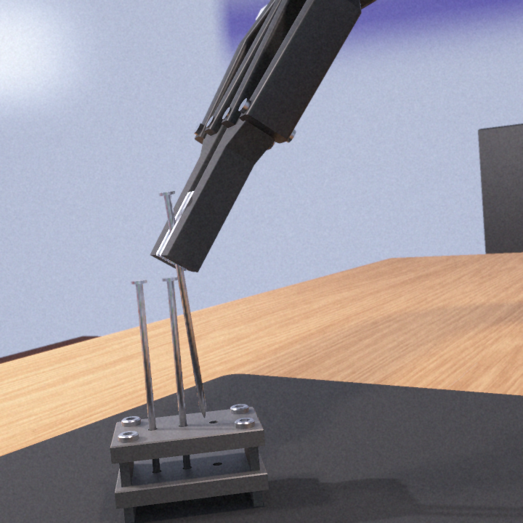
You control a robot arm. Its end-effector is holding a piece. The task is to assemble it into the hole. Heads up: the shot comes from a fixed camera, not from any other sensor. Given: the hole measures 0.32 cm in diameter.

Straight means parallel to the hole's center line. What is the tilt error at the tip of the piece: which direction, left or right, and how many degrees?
Right, 4°
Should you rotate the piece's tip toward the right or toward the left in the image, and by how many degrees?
Toward the left, 4°
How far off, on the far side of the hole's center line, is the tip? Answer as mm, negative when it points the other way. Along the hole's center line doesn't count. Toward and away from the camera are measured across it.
-0.9
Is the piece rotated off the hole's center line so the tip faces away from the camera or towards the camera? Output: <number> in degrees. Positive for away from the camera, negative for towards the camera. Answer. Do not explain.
3
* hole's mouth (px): (213, 422)
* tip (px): (204, 418)
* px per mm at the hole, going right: 3.0
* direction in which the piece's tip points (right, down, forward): [0.15, 0.98, 0.12]
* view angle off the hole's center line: 74 degrees
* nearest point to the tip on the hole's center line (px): (213, 416)
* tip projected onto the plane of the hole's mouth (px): (205, 423)
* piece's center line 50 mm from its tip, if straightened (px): (191, 269)
